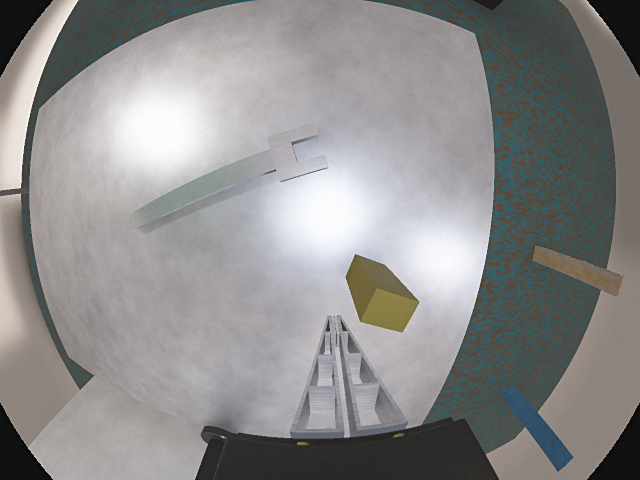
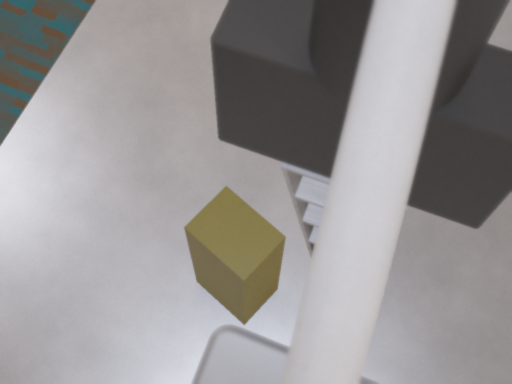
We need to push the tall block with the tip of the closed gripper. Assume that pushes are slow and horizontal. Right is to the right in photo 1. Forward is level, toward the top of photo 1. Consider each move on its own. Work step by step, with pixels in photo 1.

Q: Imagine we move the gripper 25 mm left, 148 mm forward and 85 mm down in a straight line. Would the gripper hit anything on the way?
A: Path of the gripper's tip: (333, 322) to (304, 140)
Height above the table: 87 mm to 3 mm
After 153 mm, a finger hits the wrench at (307, 159).
Answer: Yes

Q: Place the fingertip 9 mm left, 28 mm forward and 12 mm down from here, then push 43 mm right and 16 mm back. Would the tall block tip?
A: Center of mass: (375, 287)
Path: (321, 281) to (376, 299)
The push is 75 mm up, and the edge of the base is 19 mm past the center of mass.
Tipping takes table friction over about 0.3, and most tables have more.
Answer: Yes.
